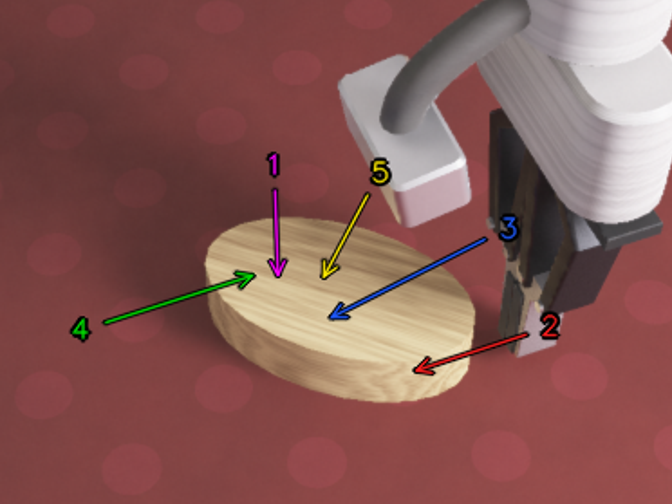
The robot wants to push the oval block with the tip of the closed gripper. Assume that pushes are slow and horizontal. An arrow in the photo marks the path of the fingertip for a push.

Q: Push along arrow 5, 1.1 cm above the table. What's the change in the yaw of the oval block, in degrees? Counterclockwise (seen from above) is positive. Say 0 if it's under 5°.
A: 18
